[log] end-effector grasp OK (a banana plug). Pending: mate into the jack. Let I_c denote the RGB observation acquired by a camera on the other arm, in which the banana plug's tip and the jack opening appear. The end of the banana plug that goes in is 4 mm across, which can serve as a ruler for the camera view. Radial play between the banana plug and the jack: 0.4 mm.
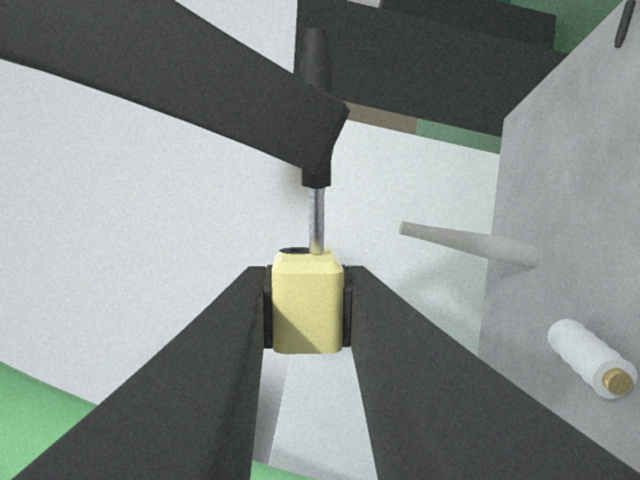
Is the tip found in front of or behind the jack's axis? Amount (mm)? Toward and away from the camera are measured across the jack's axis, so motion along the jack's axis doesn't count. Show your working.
Tip at (316, 253), jack at (298, 250)
Gap along the axis ≈ 0.3 mm
Pushed straight in, it lands at (316, 254)
Its miss has a component of 4.2 px toward the viewer
Scale that way ≈ 0.74 px/mm
Offset = 4.2 / 0.74 = 5.7 mm
Answer: in front, 5.7 mm
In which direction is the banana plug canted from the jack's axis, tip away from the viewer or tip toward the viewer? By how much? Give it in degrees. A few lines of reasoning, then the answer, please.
Tip at (316, 253)
50 mm back along its center line: (316, 45)
If it were straight, that would be at (317, 50)
The difference has a component of 6.7 px toward the viewer
At about 1.03 px/mm, that's 6.7 / 1.03 = 6.5 mm
Its tail end leans asin(6.5 / 50) = 7° that way, so its tip points away from the viewer
Answer: away, 7°
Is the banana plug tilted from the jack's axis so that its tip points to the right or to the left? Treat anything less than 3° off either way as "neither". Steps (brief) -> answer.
Tip at (316, 253)
50 mm back along its center line: (316, 45)
If it were straight, that would be at (317, 50)
The difference has a component of 1.4 px to the left
At about 4.26 px/mm, that's 1.4 / 4.26 = 0.3 mm
Its tail end leans asin(0.3 / 50) = 0° that way
Answer: neither
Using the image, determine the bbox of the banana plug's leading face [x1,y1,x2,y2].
[311, 251, 321, 255]
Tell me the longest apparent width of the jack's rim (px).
17 px
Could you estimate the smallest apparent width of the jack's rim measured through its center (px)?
3 px
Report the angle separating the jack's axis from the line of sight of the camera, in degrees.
79°
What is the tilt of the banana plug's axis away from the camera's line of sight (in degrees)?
71°
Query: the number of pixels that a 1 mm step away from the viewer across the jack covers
0.7
